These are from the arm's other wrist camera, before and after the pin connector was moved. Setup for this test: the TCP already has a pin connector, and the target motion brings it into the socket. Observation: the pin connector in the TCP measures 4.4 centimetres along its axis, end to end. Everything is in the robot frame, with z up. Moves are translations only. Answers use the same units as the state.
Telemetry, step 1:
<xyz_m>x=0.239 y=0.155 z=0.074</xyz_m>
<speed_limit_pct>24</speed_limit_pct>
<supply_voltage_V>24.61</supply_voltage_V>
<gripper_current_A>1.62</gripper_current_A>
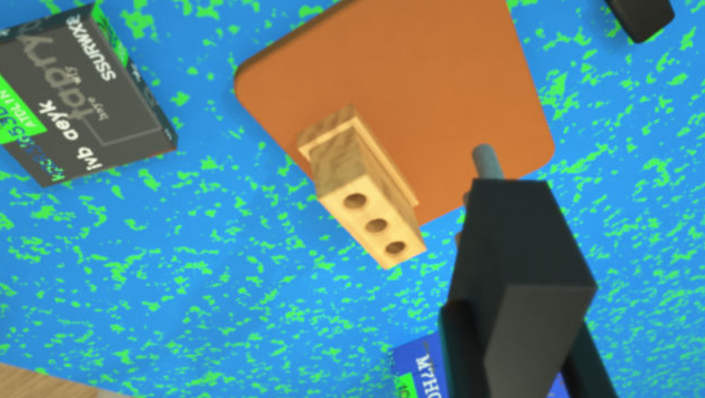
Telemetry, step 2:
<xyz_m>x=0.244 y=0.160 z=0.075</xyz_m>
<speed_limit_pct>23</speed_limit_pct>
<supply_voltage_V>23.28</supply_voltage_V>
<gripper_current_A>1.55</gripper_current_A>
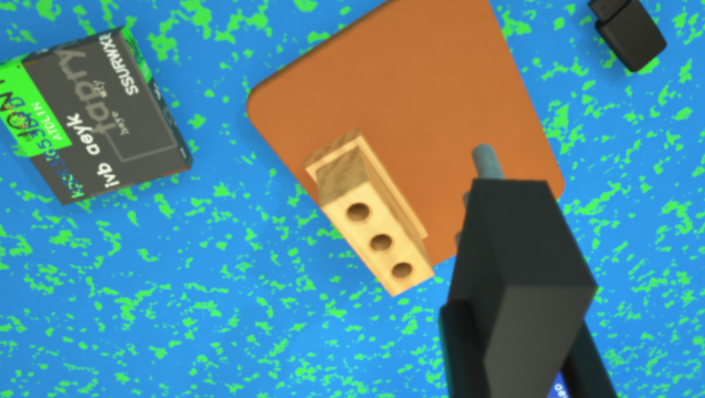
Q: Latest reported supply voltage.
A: 23.28 V
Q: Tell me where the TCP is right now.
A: x=0.244 y=0.160 z=0.075
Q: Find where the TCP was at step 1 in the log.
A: x=0.239 y=0.155 z=0.074
